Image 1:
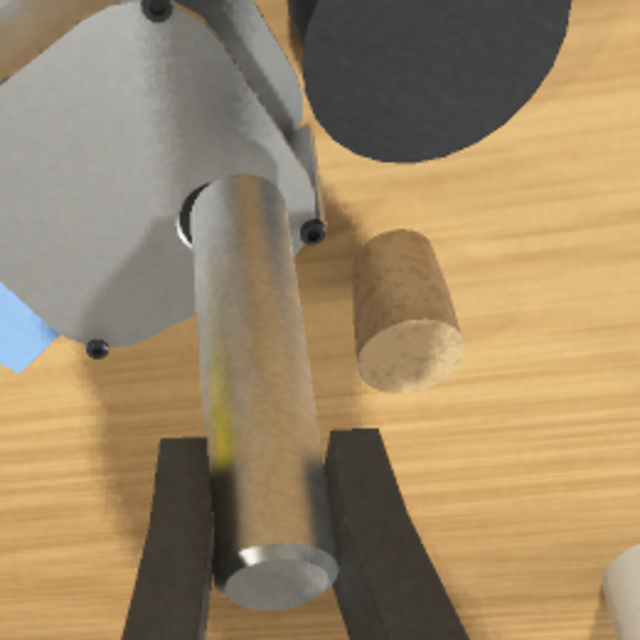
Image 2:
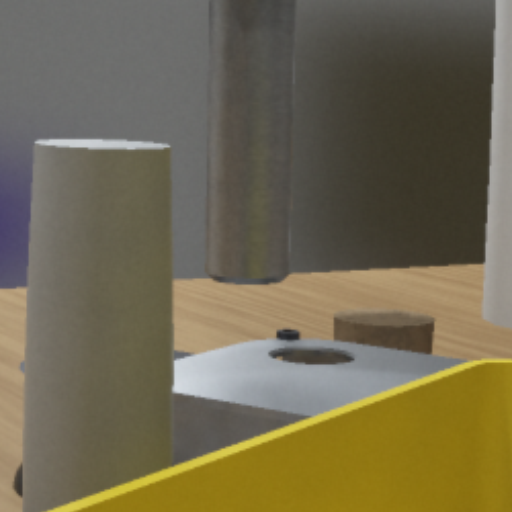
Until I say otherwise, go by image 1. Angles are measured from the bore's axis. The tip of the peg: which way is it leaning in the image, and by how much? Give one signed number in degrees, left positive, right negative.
2°
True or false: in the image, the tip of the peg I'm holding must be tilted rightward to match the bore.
True
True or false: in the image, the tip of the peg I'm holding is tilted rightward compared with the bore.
False
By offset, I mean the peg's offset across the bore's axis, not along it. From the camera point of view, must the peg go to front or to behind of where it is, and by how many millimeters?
To behind, 16.3 mm
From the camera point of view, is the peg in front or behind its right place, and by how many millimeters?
In front, 16.3 mm
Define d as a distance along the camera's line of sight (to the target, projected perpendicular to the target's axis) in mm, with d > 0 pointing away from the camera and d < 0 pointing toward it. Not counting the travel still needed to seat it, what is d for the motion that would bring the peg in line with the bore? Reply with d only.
16.3
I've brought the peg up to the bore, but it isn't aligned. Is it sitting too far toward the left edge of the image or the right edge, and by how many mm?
The right edge, 3.5 mm
